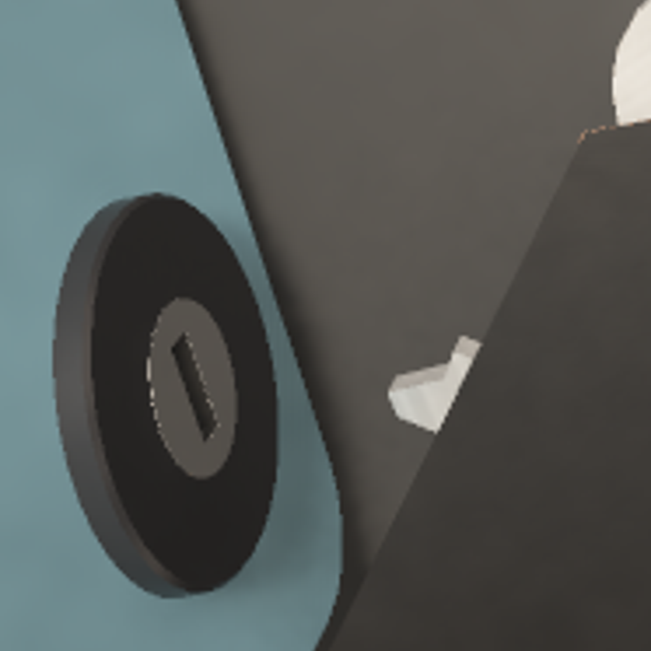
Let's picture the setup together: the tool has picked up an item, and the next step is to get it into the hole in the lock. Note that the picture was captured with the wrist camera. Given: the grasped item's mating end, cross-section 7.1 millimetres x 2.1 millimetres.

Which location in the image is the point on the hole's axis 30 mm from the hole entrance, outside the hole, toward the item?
(593, 309)
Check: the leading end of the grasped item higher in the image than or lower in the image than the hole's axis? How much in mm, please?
Lower, 3 mm
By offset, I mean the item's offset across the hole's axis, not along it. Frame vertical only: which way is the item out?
Toward the bottom
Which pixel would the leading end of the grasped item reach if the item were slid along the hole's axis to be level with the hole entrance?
(214, 432)
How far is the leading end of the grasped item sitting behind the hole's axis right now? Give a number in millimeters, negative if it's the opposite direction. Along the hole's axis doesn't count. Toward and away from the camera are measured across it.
2
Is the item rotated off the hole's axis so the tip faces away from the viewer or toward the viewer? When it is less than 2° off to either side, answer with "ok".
Away
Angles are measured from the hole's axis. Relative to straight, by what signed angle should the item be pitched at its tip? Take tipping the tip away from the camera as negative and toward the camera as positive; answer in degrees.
+6°
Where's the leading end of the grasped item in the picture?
(397, 396)
